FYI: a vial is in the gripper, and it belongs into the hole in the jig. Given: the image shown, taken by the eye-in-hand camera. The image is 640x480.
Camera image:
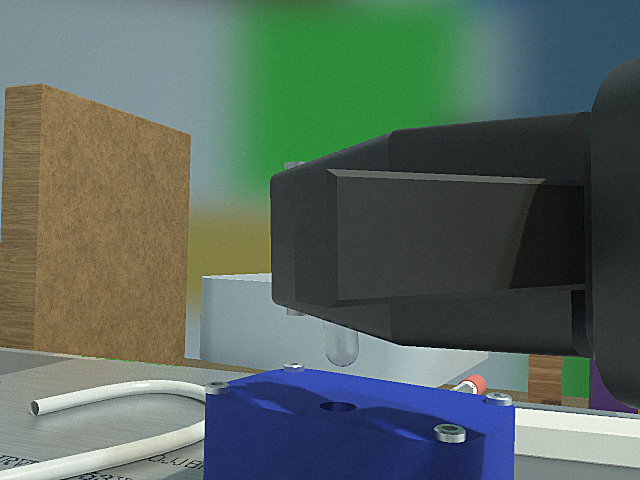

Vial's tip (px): (343, 366)
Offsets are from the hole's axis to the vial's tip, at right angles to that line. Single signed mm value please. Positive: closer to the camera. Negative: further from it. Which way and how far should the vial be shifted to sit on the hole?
-2.9
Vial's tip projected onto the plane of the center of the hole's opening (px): (342, 409)
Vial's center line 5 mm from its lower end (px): (341, 345)
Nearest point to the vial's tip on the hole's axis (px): (339, 363)
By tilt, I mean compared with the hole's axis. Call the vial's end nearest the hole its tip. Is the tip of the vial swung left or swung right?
It's swung right.
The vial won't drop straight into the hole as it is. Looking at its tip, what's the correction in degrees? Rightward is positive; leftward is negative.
-6°
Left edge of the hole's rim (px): (319, 405)
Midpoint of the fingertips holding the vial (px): (324, 238)
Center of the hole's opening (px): (338, 406)
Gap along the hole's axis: 10.6 mm
